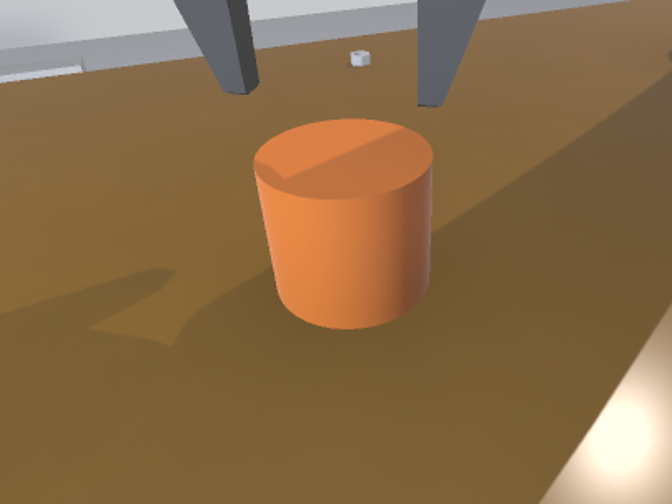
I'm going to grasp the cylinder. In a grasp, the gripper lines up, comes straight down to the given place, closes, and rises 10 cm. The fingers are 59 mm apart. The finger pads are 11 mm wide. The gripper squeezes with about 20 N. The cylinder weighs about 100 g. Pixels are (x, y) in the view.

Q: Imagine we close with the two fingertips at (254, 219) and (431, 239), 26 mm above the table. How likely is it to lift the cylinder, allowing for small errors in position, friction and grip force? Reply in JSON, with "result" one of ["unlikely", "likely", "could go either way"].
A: {"result": "likely"}
